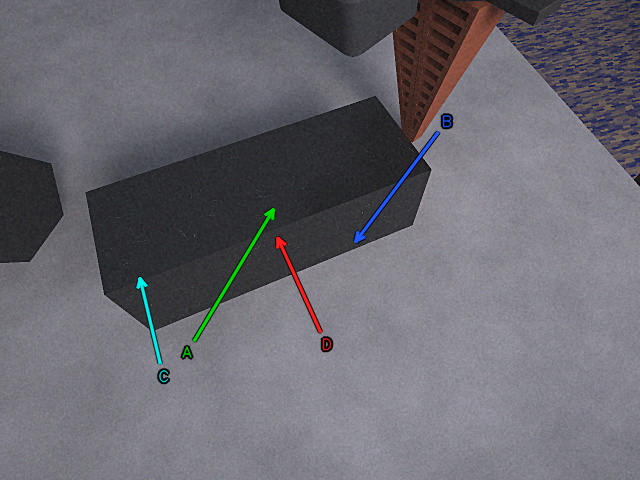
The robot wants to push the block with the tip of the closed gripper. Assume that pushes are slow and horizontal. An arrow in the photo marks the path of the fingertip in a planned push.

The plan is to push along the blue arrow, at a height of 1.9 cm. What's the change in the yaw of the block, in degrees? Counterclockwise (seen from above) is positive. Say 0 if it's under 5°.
-18
